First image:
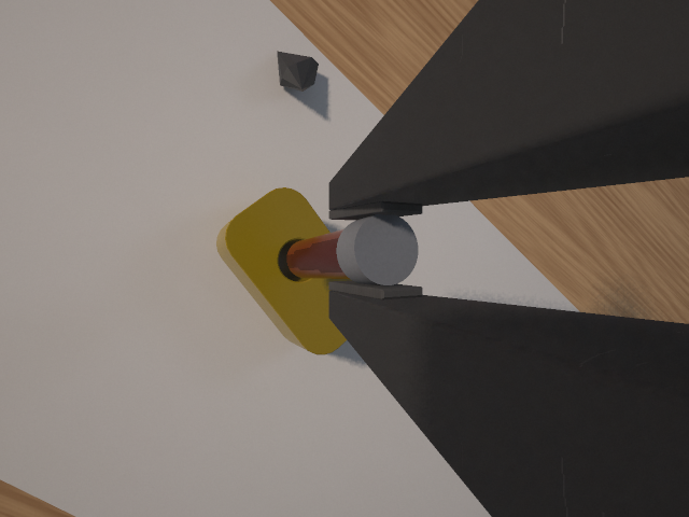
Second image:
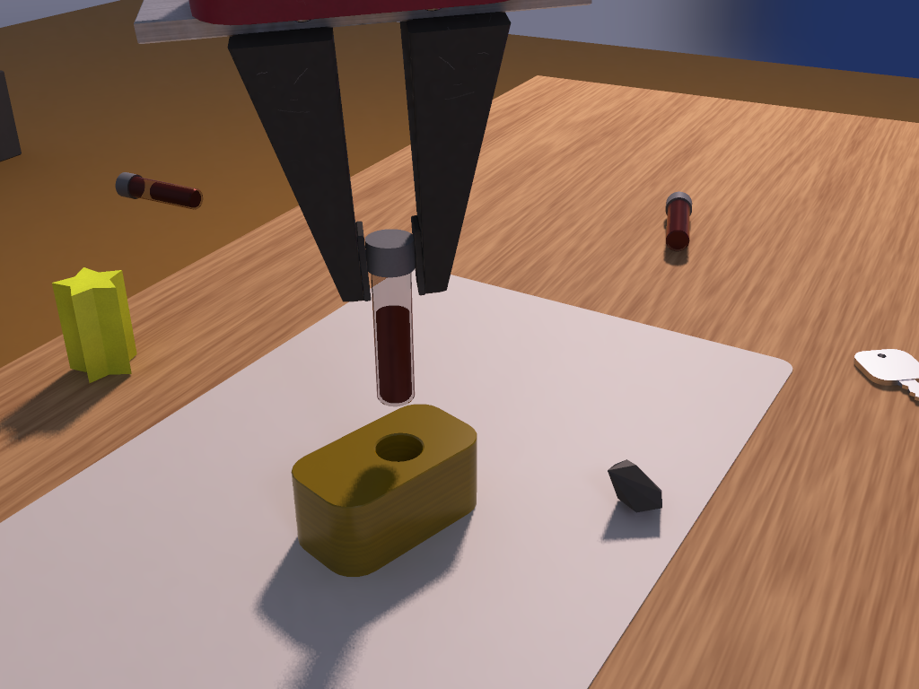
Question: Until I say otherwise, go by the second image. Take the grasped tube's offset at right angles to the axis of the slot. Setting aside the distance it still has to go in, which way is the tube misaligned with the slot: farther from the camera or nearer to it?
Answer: Farther

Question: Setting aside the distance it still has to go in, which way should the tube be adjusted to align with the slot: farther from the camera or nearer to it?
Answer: Nearer

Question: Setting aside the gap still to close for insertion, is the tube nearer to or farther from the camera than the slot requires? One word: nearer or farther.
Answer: farther
